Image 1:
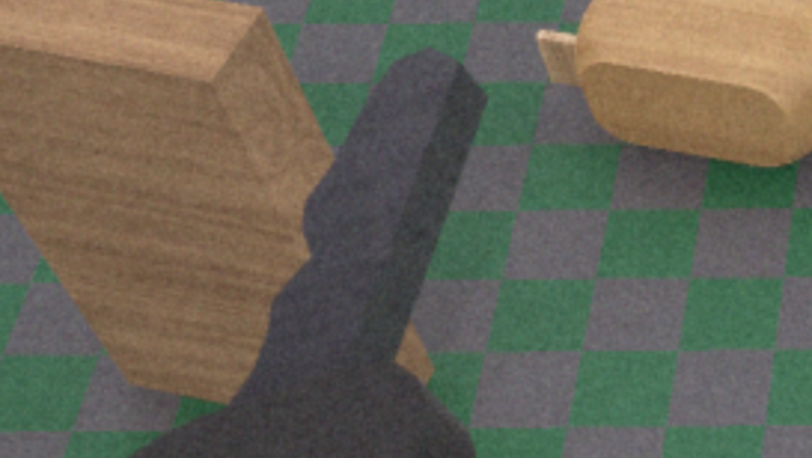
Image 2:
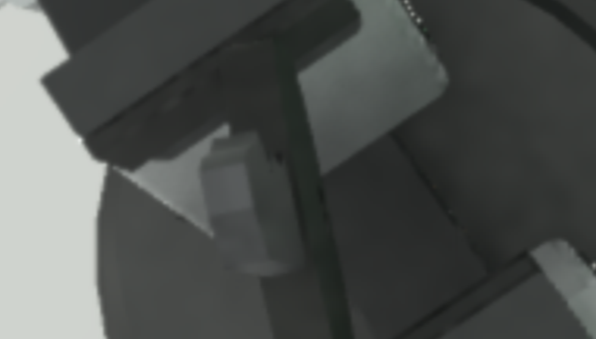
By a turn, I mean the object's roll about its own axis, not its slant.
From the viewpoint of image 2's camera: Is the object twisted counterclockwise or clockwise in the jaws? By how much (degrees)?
Clockwise, 23 degrees
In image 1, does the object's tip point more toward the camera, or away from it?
Away
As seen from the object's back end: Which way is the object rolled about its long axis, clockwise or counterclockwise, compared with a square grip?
Counterclockwise
